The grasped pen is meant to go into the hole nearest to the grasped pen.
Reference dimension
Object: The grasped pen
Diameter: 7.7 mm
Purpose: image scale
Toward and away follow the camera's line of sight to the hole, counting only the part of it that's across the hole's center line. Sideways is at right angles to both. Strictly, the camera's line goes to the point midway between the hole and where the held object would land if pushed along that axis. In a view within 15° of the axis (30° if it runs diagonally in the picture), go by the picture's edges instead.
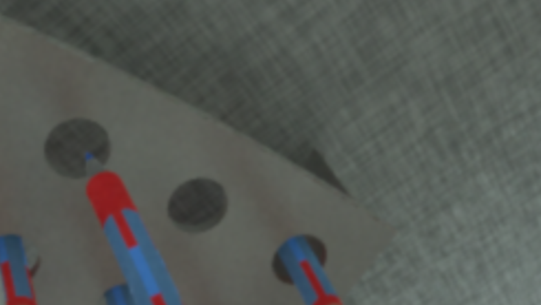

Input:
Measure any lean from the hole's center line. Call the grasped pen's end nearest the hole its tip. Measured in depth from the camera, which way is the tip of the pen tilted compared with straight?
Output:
Toward the camera
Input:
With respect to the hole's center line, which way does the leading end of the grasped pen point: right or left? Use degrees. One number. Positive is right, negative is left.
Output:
-3
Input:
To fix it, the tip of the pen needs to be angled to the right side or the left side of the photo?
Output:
It needs to be angled to the right side.
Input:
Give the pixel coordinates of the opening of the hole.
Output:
[77, 148]
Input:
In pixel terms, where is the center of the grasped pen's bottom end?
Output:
[87, 154]
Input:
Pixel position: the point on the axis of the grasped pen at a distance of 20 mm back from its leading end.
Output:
[117, 214]
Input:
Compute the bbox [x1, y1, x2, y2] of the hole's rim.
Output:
[44, 118, 110, 178]
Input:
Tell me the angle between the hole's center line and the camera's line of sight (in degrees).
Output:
31
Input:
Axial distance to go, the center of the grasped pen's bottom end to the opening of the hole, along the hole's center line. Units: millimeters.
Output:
1.8 mm
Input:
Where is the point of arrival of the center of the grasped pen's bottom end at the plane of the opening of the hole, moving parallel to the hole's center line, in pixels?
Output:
[85, 150]
